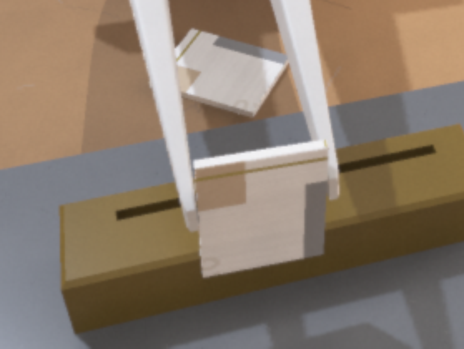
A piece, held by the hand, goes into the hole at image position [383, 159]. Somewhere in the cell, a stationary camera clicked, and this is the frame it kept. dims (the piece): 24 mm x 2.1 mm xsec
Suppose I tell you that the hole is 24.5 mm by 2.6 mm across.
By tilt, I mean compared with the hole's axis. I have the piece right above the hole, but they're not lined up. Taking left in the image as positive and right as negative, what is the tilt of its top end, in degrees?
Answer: -2°
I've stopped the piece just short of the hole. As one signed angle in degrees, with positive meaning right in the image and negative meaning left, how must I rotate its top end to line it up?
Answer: -2°
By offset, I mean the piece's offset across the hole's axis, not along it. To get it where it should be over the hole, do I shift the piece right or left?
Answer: right
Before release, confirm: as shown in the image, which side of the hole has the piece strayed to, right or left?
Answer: Left
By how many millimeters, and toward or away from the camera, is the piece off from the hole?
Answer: 26.0 mm toward the camera.
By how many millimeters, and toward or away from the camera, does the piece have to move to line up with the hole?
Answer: 26.0 mm away from the camera.
